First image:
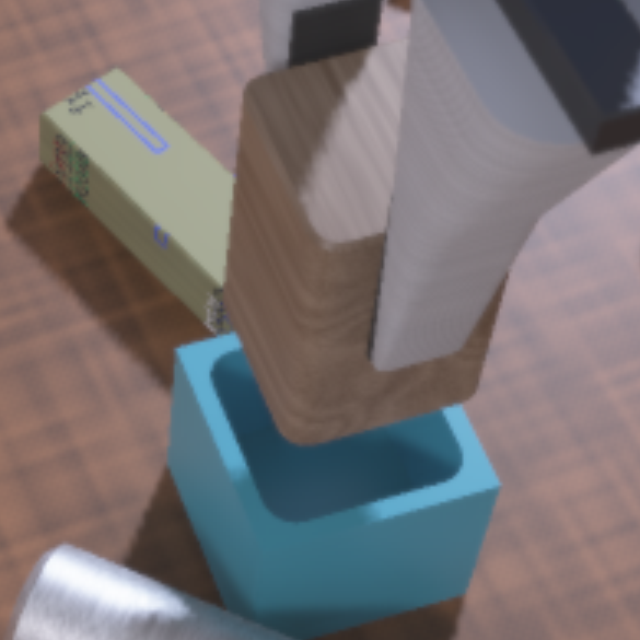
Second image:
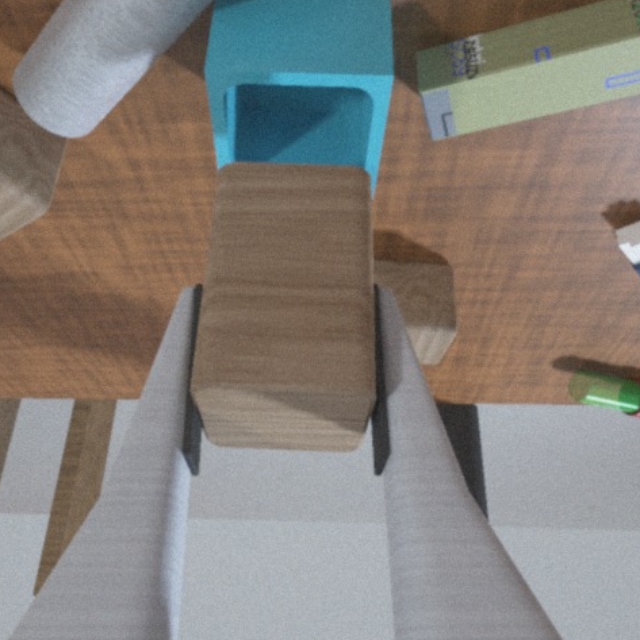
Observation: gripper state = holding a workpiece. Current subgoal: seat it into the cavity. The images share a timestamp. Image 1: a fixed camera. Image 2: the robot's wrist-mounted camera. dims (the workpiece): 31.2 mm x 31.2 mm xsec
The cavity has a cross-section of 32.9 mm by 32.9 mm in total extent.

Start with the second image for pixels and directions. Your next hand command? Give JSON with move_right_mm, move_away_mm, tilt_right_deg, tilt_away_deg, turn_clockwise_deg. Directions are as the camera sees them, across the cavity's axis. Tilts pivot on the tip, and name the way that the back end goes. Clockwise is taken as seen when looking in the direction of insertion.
{"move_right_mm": 0.0, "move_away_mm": 0.2, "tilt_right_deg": 0, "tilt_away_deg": 0, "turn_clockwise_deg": 0}
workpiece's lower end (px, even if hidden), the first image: (347, 342)
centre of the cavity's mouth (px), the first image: (335, 415)
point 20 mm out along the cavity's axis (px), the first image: (348, 344)
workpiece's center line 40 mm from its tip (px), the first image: (378, 178)
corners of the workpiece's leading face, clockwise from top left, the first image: (221, 291), (400, 243), (478, 396), (291, 448)
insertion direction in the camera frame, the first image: [0.02, 0.58, 0.82]
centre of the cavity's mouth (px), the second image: (297, 142)
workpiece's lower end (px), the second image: (294, 211)
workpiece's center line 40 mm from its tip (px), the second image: (285, 377)
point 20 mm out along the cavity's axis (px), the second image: (294, 209)
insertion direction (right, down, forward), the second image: [0.04, -0.88, 0.47]
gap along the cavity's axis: 20.6 mm
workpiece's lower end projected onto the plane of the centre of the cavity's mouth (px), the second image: (297, 141)
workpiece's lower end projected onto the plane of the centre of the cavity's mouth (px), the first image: (333, 415)
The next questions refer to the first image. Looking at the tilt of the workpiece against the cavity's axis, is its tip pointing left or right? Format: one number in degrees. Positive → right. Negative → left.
0
